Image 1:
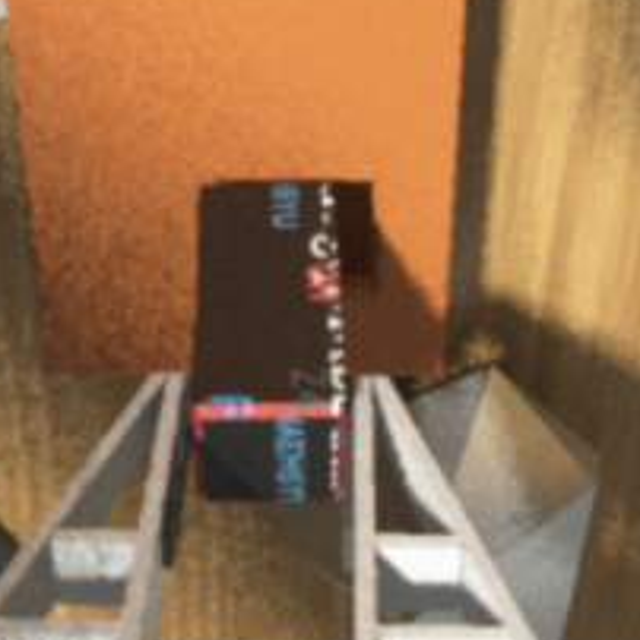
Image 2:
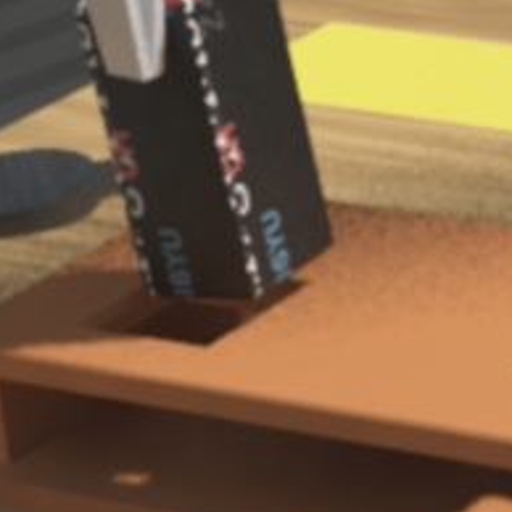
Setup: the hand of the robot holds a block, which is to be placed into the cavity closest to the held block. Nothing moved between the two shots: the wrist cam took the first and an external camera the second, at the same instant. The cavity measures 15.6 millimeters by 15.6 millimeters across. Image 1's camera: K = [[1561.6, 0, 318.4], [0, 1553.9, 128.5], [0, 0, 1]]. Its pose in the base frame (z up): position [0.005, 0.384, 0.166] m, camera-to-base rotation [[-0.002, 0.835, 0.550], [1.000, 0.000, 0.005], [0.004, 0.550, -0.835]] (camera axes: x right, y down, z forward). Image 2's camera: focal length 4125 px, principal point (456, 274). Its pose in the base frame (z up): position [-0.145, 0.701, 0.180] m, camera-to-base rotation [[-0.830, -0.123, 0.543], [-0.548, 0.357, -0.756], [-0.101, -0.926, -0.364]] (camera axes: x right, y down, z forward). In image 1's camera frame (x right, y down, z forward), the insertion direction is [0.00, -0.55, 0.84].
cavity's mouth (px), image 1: (306, 240)
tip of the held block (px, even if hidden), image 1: (266, 226)
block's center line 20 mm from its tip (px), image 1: (268, 355)
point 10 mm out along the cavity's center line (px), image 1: (306, 294)
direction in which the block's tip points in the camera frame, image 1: [-0.03, -0.64, 0.77]
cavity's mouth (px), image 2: (189, 306)
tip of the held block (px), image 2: (242, 274)
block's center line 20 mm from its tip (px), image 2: (200, 99)
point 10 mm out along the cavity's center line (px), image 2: (178, 219)
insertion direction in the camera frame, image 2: [0.10, 0.93, 0.36]
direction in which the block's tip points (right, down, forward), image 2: [0.21, 0.92, 0.33]
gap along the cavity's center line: 2.4 mm
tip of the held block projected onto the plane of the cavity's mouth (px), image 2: (244, 295)
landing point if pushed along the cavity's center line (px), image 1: (267, 213)

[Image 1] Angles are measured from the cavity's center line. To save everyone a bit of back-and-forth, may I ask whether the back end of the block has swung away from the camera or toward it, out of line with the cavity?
Away

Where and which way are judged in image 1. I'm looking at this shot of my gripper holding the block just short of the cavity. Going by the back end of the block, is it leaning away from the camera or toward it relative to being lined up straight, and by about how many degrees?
Away from the camera, 6.2°

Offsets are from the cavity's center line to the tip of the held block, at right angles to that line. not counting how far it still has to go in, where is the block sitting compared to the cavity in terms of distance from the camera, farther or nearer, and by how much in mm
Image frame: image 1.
nearer, 3.9 mm

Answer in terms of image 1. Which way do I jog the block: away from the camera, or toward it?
away

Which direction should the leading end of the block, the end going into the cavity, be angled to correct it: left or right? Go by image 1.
right

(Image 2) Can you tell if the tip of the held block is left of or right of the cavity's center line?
right

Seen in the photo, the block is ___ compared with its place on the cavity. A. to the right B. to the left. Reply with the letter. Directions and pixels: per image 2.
A
